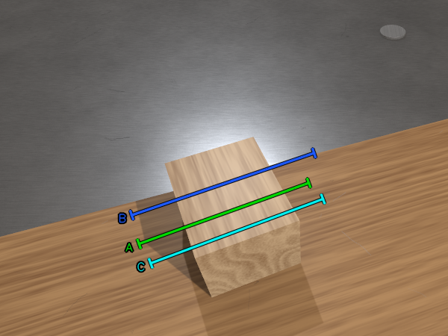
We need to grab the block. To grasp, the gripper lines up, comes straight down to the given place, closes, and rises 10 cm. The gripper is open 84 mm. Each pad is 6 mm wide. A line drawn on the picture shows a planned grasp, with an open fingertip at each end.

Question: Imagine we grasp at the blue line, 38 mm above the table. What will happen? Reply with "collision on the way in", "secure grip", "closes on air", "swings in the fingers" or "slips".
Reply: closes on air
